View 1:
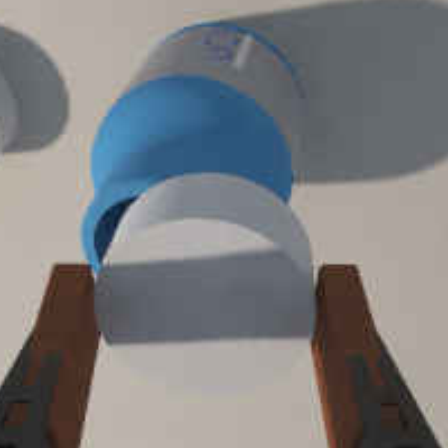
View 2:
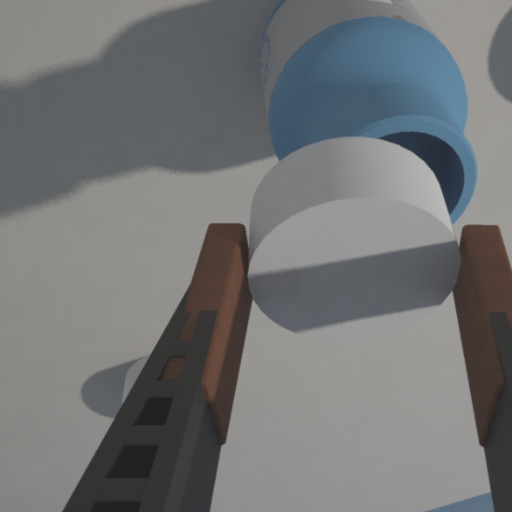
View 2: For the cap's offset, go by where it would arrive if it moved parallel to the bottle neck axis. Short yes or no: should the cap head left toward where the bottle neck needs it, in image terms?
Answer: No
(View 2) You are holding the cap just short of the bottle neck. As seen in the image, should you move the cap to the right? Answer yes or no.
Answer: Yes
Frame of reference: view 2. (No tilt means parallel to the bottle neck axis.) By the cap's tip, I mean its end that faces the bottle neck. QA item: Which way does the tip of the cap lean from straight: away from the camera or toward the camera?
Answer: The tip leans 3° toward the camera.
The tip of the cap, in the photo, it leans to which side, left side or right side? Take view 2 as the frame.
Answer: right
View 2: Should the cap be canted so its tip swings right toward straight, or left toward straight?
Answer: Left
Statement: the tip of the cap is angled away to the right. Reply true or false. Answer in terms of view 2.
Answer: true
